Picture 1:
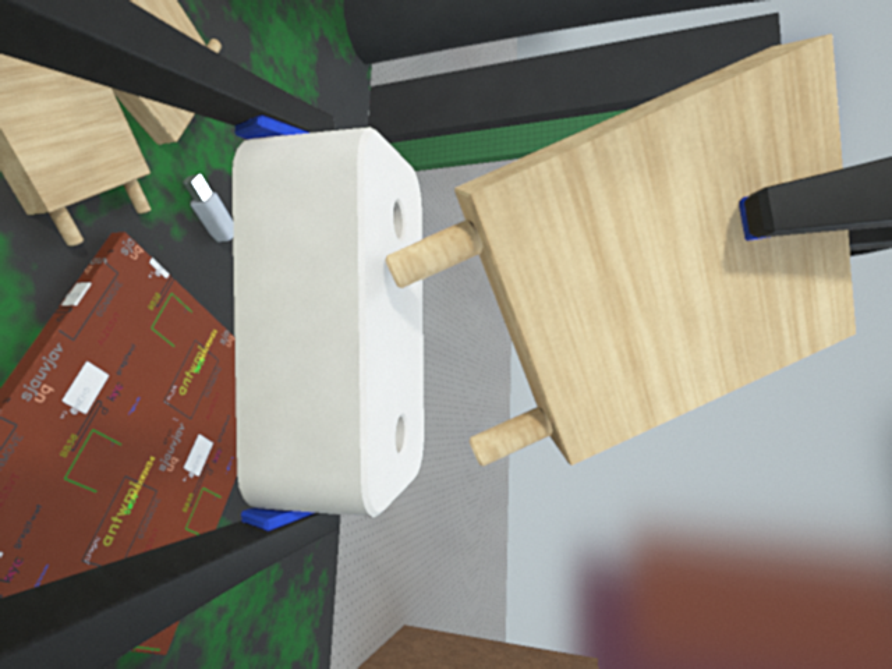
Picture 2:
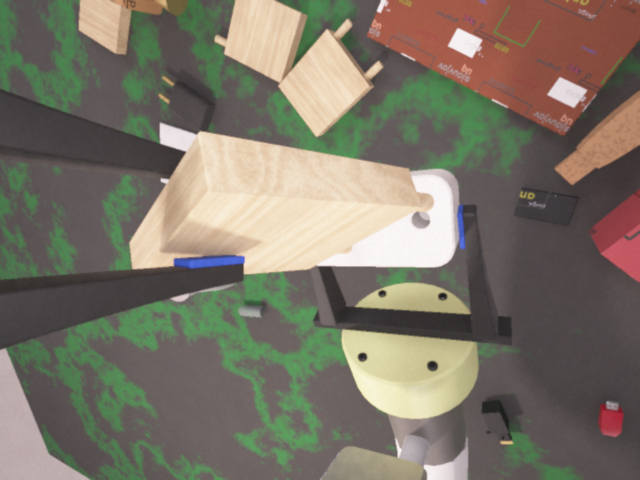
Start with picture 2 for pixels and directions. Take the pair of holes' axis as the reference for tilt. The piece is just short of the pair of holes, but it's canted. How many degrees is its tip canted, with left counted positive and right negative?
-26°
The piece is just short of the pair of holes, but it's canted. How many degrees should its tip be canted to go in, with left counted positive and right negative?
+26°
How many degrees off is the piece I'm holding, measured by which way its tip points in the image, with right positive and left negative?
26°
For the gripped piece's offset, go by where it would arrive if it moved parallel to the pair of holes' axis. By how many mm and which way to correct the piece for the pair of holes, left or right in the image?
8 mm left
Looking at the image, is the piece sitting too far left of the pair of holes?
No
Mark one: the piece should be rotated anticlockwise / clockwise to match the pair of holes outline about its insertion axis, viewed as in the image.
clockwise
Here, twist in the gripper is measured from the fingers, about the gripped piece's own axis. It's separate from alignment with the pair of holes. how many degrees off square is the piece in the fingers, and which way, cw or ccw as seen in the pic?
24° ccw
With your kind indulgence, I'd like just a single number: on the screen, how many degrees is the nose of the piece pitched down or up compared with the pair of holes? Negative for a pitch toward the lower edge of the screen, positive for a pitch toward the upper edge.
-10°
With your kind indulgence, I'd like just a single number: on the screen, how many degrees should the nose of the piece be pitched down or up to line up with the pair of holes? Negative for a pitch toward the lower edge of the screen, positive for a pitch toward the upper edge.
+10°
